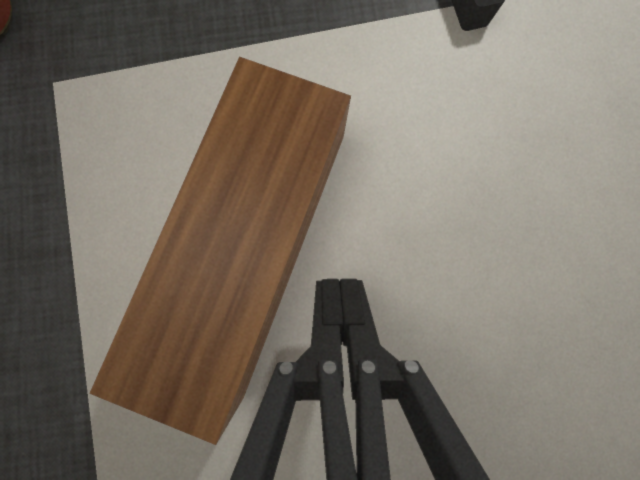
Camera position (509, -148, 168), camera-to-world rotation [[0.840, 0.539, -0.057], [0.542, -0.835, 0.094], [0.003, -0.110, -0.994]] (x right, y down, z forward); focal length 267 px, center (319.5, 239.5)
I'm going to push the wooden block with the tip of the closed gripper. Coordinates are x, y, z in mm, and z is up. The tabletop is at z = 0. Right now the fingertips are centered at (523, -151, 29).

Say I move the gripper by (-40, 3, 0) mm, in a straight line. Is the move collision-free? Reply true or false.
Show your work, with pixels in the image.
Path of the gripper's tip: (338, 290) to (276, 242)
Height above the table: 29 mm to 29 mm
After 17 mm, a finger hits the wooden block at (289, 260).
Answer: false

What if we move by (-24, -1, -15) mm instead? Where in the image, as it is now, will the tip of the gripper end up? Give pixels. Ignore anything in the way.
(300, 266)

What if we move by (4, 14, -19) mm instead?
(354, 270)

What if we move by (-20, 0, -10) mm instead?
(306, 269)

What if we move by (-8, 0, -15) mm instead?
(325, 280)

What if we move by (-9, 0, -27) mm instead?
(323, 278)

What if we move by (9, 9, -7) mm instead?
(360, 284)
